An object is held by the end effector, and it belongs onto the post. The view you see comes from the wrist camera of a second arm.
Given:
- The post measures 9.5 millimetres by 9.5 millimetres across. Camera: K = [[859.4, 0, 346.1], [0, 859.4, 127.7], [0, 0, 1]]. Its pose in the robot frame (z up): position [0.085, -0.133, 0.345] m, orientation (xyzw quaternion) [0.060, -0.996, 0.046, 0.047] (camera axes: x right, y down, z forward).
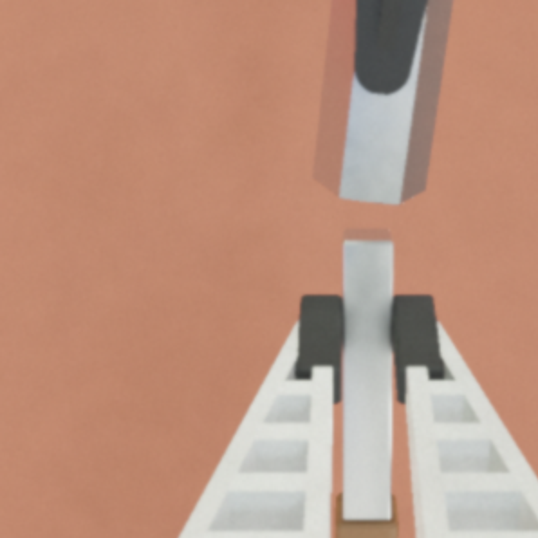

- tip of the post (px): [367, 234]
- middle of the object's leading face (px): [368, 185]
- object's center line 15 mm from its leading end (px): [378, 110]
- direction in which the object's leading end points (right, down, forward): [-0.11, 0.96, 0.26]
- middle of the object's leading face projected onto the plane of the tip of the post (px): [368, 230]
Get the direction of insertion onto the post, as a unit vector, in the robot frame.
[-0.14, 0.96, -0.24]
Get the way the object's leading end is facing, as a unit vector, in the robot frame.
[-0.03, 0.93, -0.36]
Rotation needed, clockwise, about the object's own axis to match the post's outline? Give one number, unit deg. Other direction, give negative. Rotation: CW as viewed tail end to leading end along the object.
-1
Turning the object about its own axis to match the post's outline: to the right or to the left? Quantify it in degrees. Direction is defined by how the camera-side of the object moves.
right, 1°
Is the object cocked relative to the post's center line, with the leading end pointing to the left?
yes
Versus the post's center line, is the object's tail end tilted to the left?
no
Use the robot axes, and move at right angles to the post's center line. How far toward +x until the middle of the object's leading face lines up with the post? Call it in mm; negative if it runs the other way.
0.5
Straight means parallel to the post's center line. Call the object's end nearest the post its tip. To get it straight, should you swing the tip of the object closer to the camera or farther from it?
closer
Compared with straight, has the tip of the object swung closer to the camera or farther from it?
farther
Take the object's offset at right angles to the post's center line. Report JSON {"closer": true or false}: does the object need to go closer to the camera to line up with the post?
{"closer": true}
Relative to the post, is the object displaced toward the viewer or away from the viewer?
Away from the viewer
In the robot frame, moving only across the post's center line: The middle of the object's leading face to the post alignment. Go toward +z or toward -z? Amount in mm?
+z, 2.8 mm
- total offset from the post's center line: 2.9 mm
